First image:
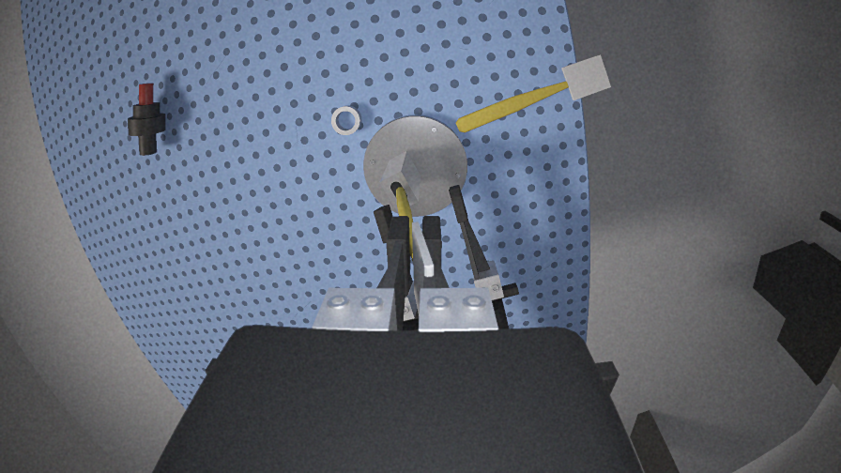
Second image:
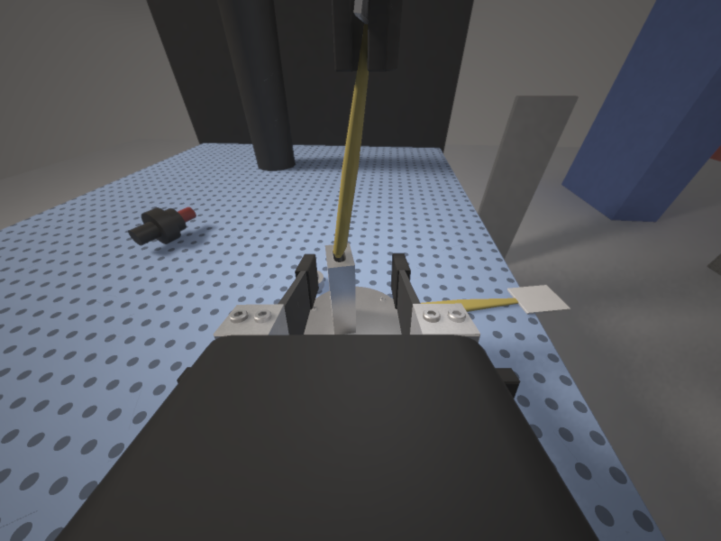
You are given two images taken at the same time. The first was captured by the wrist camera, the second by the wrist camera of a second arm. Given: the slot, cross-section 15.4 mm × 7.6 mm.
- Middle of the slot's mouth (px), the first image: (399, 192)
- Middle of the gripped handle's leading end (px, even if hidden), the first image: (400, 195)
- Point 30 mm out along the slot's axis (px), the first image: (395, 208)
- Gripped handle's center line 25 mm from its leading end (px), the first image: (402, 205)
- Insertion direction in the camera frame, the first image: [0.02, -0.43, 0.90]
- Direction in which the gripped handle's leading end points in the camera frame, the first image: [-0.11, -0.34, 0.93]
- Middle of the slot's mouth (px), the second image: (339, 254)
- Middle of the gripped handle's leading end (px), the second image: (339, 254)
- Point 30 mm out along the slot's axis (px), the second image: (336, 210)
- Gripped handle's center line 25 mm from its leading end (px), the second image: (344, 217)
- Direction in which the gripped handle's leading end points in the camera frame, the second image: [-0.15, 0.79, 0.59]
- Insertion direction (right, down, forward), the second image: [0.01, 0.78, 0.63]
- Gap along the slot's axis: 2 mm
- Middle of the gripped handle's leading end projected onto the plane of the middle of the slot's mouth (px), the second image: (339, 256)
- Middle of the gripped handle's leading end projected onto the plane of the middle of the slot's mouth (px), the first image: (400, 194)

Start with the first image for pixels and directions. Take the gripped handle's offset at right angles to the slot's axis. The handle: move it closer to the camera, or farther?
Closer

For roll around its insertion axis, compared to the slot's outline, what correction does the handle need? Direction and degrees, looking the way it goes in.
Counterclockwise 27°

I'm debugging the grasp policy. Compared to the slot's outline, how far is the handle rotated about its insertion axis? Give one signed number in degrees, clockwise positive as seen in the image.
27°

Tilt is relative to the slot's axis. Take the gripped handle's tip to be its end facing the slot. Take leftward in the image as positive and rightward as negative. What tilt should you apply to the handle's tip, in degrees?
-6°

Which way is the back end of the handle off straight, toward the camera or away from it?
Toward the camera, by 7°.

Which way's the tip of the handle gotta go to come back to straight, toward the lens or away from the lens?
Toward
